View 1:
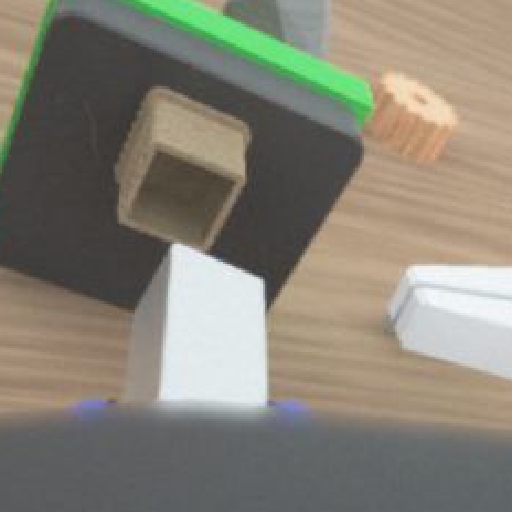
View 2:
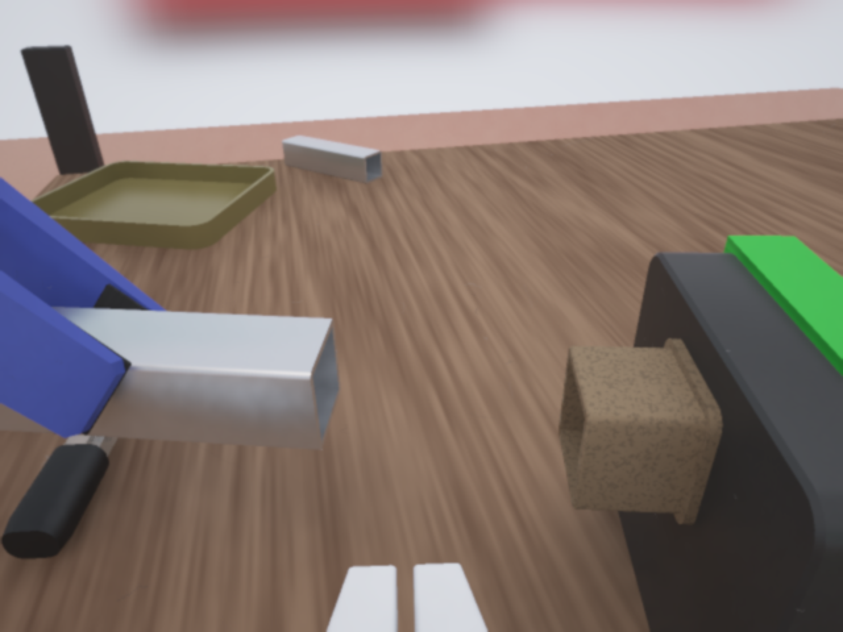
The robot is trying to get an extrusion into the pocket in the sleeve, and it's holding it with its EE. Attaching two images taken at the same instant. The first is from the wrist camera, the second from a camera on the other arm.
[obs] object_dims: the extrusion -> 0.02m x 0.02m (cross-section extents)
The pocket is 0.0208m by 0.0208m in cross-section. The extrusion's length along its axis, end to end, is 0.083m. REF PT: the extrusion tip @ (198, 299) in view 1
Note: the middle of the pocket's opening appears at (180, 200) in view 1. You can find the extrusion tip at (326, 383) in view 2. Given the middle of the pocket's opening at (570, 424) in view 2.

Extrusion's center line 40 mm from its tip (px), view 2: (141, 373)
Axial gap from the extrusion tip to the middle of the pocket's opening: 50.6 mm

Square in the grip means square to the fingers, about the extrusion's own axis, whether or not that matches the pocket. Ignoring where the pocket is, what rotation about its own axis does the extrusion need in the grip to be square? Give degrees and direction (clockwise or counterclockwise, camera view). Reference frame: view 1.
25° counterclockwise

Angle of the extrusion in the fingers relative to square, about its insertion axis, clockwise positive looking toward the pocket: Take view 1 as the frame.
+25°
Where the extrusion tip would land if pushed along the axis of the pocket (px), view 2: (576, 390)
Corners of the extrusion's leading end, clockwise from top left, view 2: (333, 315), (340, 389), (320, 453), (309, 374)
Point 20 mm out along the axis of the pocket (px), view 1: (178, 246)
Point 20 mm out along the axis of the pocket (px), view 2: (474, 421)
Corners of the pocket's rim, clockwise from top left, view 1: (156, 148), (236, 181), (201, 247), (125, 218)
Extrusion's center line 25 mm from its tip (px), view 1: (194, 383)
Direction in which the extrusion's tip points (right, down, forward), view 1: [0.01, -0.69, 0.73]
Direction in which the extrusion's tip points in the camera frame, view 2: [1.00, 0.04, -0.09]

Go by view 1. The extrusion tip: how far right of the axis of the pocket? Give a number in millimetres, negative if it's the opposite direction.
+4.3

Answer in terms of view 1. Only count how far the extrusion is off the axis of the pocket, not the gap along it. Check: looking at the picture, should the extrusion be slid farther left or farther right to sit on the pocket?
Farther left
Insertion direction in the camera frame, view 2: [1.00, 0.02, -0.06]

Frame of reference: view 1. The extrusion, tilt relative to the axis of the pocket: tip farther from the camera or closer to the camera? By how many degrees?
Farther, 1 deg
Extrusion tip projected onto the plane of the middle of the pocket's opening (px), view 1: (198, 168)

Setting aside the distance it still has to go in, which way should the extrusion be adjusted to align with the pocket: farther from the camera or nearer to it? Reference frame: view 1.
Farther

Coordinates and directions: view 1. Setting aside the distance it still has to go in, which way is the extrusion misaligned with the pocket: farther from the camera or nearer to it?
Nearer

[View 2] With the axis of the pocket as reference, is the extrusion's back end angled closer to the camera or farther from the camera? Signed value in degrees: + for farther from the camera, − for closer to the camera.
+1
